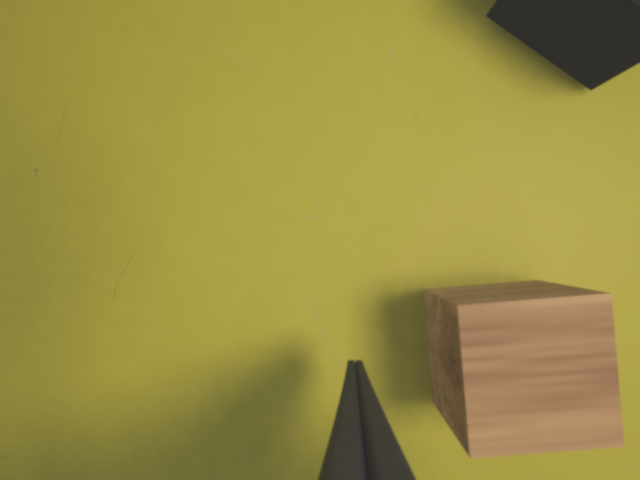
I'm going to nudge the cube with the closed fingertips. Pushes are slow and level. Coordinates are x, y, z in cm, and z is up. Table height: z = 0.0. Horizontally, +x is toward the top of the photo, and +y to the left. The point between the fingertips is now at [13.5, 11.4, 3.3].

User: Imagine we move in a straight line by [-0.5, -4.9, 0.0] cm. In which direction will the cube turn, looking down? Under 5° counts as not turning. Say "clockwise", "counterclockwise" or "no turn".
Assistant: counterclockwise

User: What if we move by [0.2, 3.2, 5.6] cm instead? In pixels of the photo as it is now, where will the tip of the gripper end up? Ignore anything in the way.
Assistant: [220, 448]

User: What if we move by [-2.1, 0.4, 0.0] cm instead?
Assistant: [342, 439]
